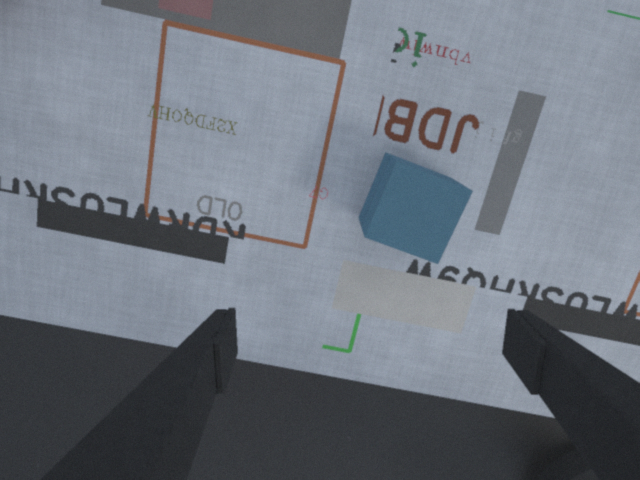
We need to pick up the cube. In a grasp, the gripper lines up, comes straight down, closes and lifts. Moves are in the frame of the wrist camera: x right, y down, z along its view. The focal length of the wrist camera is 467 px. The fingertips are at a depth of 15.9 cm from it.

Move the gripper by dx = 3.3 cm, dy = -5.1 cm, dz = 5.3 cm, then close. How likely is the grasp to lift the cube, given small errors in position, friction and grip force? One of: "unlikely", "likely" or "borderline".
unlikely
